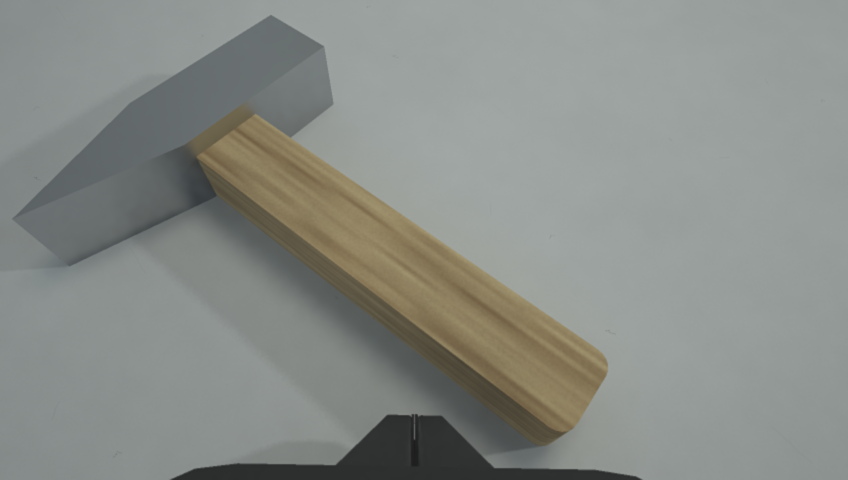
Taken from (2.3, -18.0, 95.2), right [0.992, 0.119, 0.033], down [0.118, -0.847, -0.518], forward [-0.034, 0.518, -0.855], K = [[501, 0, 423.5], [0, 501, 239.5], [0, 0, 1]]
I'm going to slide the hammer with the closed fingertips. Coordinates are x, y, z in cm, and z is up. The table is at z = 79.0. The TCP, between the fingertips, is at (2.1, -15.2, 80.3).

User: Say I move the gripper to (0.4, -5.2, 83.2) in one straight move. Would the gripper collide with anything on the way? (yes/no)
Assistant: yes

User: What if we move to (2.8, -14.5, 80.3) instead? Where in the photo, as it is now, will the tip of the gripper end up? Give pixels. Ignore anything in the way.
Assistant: (440, 406)

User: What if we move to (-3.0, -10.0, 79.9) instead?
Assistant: (288, 255)

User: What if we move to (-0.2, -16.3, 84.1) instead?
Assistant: (299, 433)
